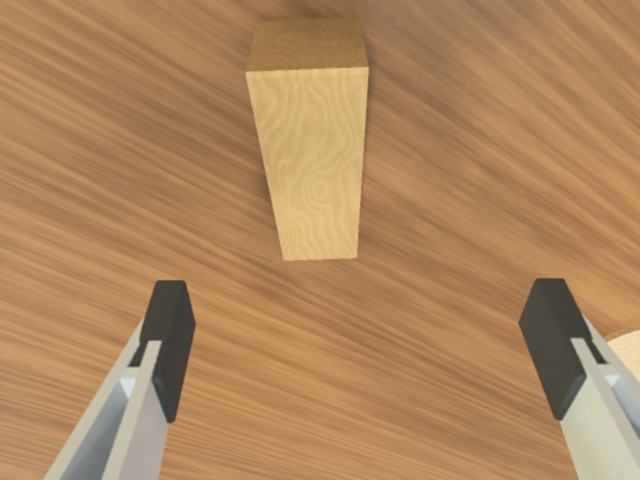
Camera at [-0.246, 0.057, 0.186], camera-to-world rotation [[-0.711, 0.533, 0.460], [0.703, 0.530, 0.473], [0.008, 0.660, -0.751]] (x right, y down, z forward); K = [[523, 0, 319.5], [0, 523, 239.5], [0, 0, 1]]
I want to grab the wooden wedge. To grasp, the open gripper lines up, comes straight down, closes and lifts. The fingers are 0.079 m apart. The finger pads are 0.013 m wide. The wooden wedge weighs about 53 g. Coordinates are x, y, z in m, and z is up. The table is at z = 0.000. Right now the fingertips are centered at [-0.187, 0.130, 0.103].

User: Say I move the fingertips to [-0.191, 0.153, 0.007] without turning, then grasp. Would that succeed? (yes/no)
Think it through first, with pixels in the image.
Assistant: Open fingertips: [287, 141] and [488, 141]
Their height above the table: 0.007 m
Way in: a finger hits the wooden wedge at [267, 156].
Answer: no
